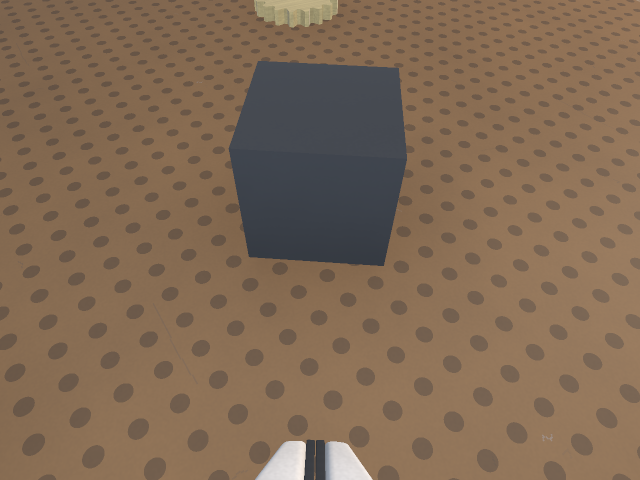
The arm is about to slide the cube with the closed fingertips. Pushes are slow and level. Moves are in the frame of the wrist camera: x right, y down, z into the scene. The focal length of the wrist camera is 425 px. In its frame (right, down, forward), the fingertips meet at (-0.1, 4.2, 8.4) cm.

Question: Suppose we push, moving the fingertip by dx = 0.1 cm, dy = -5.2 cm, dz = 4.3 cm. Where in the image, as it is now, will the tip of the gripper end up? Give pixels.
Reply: (321, 206)

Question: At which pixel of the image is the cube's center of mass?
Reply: (321, 164)

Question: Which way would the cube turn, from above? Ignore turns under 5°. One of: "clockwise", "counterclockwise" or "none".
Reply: none

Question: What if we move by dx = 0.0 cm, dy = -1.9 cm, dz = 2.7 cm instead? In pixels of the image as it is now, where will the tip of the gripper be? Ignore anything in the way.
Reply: (316, 327)

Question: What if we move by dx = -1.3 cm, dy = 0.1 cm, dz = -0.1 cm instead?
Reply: (249, 457)
